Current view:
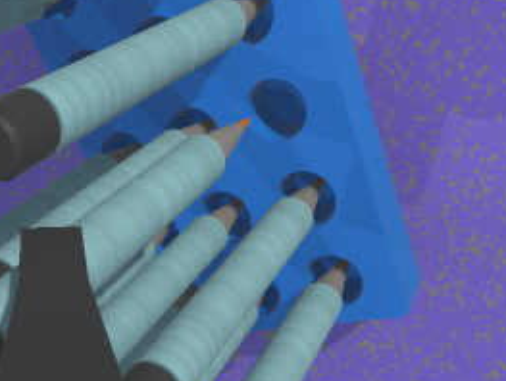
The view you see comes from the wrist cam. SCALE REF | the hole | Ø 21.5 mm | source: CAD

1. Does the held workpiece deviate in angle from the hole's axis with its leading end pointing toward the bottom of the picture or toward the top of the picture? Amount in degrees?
0.0 degrees
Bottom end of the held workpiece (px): (247, 120)
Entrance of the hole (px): (274, 111)
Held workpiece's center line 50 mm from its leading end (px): (177, 179)
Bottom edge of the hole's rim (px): (271, 141)
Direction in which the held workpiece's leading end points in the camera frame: [0.50, -0.50, 0.71]
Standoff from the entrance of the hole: 13.9 mm
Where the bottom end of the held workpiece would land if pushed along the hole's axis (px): (263, 107)
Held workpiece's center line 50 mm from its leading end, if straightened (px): (177, 179)
